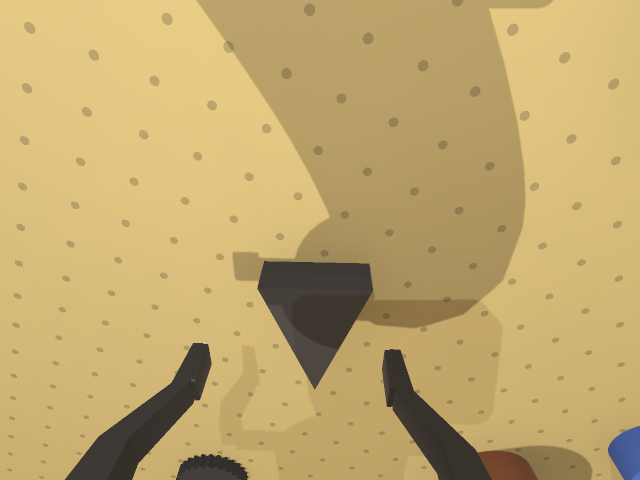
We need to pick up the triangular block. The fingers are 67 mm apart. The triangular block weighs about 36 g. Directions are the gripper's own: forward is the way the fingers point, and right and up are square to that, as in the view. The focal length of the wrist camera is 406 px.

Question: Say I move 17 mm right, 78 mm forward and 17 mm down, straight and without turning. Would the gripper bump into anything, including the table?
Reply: Yes

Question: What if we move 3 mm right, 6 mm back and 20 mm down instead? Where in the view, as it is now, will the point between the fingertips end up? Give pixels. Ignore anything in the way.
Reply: [304, 403]

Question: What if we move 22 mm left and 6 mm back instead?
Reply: [237, 366]

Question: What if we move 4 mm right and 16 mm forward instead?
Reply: [308, 328]

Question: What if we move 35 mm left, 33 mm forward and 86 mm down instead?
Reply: [242, 415]

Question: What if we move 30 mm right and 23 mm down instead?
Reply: [370, 397]

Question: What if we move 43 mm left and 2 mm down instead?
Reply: [185, 356]

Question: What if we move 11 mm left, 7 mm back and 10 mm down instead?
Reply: [267, 387]

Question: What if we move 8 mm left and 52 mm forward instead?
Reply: [288, 275]
